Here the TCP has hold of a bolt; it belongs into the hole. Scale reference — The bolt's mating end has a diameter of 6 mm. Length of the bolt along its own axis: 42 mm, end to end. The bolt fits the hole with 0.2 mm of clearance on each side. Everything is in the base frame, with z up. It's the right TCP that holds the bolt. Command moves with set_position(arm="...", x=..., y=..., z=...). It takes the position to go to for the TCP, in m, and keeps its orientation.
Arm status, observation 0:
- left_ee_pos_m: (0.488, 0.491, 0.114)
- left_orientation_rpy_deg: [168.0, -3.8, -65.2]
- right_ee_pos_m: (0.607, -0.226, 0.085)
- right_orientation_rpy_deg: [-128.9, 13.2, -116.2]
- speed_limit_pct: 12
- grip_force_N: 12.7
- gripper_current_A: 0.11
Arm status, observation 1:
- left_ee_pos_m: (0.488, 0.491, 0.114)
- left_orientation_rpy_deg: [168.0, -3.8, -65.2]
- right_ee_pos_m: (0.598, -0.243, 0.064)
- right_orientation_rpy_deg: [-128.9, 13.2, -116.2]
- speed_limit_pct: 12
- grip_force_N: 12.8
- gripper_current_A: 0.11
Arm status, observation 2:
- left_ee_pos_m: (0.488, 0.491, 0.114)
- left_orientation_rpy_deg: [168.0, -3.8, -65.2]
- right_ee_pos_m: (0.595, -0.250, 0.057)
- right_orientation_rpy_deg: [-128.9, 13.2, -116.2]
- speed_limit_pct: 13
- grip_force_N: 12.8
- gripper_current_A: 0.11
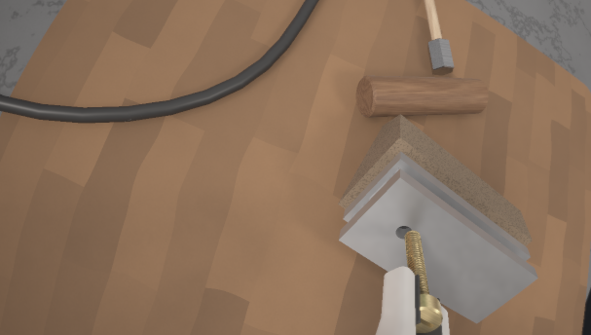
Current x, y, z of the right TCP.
(0.595, -0.250, 0.057)
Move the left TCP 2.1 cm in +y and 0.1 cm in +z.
set_position(arm="left", x=0.488, y=0.512, z=0.115)
